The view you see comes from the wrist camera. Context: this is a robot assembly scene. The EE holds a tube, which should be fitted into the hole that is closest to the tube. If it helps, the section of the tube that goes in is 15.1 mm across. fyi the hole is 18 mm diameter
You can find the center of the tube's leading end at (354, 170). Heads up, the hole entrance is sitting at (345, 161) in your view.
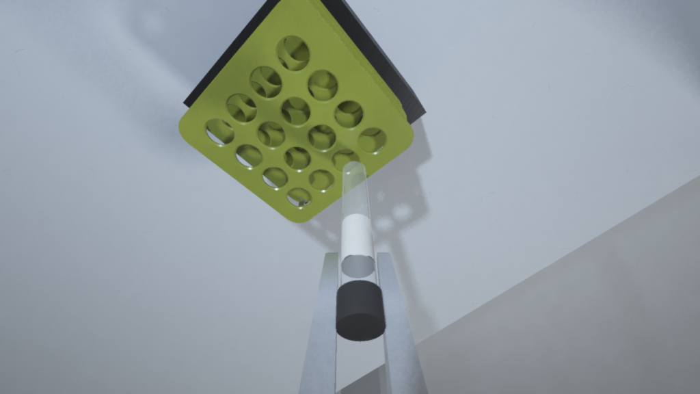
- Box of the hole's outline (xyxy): [332, 150, 358, 173]
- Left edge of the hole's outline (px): (332, 162)
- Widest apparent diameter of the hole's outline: 26 px
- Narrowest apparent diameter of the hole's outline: 23 px
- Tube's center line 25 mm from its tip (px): (355, 192)
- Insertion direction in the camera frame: [0.00, -0.57, 0.82]
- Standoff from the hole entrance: 11 mm
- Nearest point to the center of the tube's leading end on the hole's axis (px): (345, 169)
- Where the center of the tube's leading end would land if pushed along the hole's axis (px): (353, 162)
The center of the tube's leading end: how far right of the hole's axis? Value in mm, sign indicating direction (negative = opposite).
6
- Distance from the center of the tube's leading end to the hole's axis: 6 mm
